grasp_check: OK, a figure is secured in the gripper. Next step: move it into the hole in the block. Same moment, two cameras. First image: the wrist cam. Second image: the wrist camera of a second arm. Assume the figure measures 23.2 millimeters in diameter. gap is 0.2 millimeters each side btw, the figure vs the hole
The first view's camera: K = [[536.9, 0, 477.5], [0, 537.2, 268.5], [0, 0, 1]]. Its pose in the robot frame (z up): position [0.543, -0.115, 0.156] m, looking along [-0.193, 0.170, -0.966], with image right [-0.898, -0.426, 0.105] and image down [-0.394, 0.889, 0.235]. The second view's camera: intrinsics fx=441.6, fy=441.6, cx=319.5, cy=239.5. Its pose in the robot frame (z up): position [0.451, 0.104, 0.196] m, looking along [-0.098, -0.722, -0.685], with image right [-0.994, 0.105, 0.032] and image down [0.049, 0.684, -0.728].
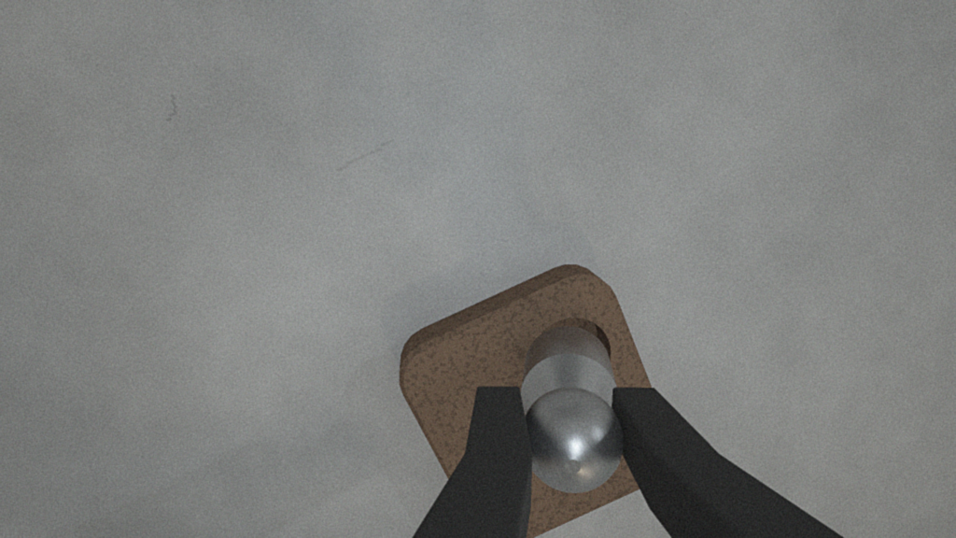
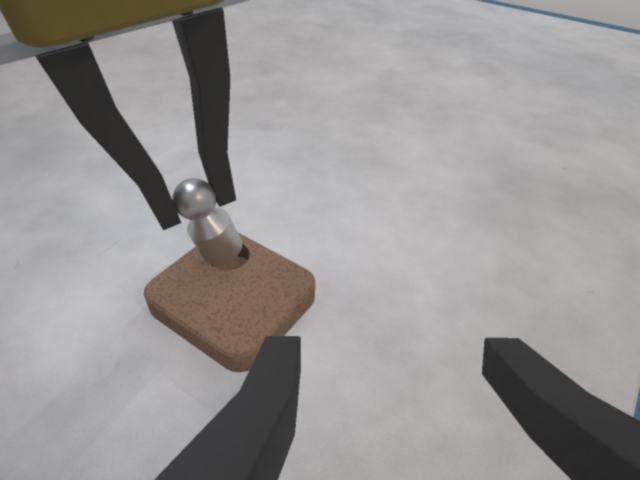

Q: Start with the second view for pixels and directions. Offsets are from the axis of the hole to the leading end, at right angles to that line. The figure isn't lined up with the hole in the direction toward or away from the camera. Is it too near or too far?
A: Too near

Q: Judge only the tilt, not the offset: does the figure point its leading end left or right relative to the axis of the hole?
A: Right

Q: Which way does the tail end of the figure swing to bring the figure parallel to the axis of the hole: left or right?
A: Right

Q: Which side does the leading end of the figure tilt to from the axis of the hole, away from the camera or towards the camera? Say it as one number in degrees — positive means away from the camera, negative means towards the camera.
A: 3

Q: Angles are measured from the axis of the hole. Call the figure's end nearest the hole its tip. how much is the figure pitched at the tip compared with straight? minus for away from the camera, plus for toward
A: -3°
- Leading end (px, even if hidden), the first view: (567, 365)
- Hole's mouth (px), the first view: (571, 356)
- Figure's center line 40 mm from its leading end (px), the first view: (571, 440)
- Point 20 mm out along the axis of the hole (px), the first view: (593, 387)
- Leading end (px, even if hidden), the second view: (222, 248)
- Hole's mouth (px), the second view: (229, 255)
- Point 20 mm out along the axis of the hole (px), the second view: (225, 229)
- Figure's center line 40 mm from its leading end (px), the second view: (193, 198)
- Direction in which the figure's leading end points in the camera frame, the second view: [0.19, 0.64, 0.75]
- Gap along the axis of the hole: 0.0066 m
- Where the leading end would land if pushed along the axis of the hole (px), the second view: (223, 257)
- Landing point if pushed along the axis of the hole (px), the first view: (561, 356)

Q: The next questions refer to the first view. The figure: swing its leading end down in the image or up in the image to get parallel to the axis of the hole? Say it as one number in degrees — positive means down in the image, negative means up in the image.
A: -1
